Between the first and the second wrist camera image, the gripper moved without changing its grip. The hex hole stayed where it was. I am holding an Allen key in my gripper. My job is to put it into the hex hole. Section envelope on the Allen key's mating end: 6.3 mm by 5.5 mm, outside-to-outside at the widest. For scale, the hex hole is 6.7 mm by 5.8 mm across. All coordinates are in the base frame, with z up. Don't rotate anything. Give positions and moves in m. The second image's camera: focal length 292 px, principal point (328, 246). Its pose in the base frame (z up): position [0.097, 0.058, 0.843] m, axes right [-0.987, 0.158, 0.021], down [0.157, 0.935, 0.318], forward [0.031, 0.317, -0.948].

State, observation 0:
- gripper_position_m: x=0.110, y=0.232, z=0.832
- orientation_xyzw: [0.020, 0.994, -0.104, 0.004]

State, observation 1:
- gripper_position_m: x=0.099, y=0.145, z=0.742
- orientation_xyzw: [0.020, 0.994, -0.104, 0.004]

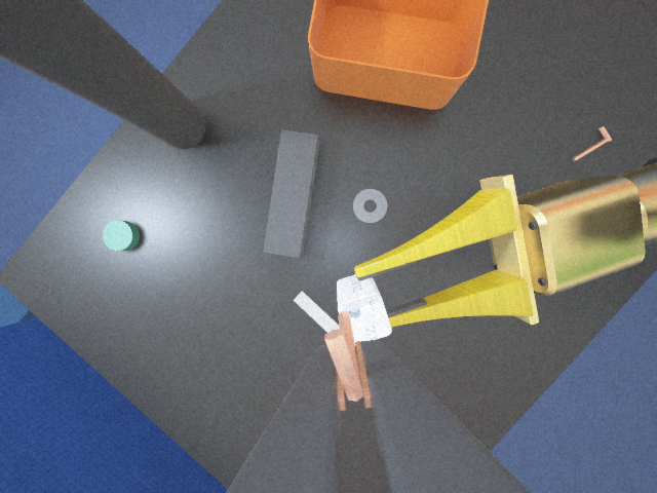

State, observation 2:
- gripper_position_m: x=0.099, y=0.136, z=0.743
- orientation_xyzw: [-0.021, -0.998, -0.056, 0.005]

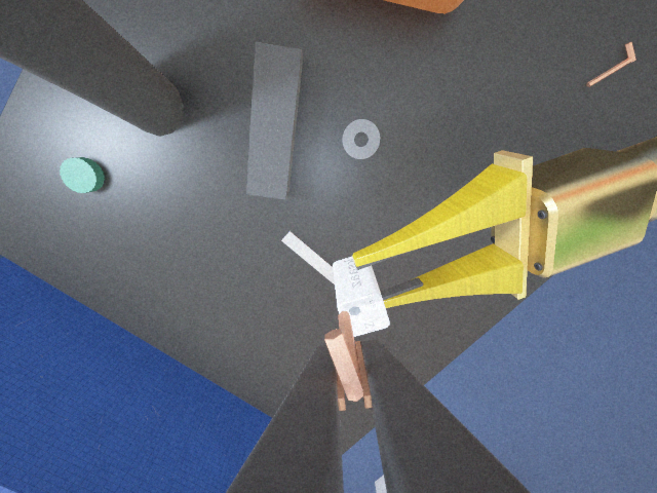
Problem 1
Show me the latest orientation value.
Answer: [-0.021, -0.998, -0.056, 0.005]

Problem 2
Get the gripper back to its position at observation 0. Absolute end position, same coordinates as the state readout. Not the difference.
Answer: x=0.110, y=0.232, z=0.832
